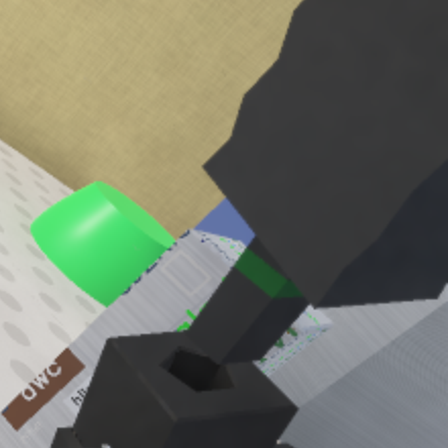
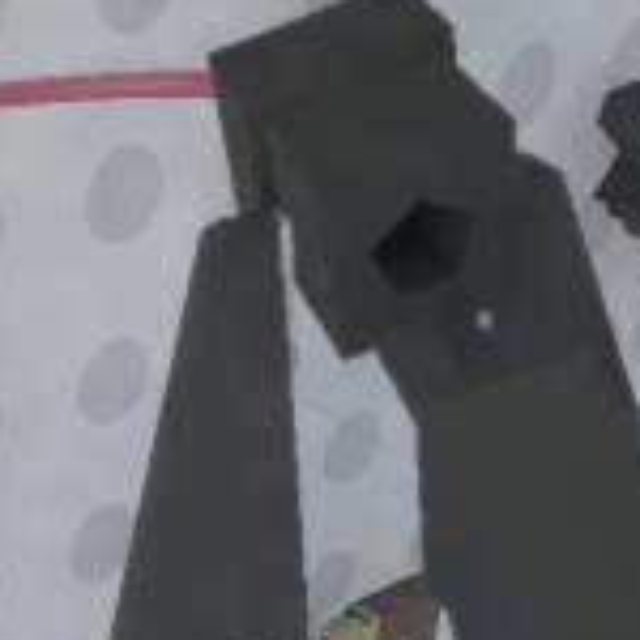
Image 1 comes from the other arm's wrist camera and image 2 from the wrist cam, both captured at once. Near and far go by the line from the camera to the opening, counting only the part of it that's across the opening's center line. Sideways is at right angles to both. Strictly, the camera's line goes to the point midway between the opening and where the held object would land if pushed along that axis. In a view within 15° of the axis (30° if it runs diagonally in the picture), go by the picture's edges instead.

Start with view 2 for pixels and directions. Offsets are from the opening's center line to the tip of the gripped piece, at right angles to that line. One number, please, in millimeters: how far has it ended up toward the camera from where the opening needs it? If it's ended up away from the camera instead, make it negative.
-3 mm
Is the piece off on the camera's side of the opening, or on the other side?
the other side
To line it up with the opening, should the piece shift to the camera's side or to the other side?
the camera's side
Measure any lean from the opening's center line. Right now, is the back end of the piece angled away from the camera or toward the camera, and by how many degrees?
Away from the camera, 10 degrees
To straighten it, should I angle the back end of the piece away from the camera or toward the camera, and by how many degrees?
Toward the camera, 10 degrees
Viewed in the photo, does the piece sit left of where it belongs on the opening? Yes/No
Yes
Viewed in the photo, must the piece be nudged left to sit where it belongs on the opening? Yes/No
No
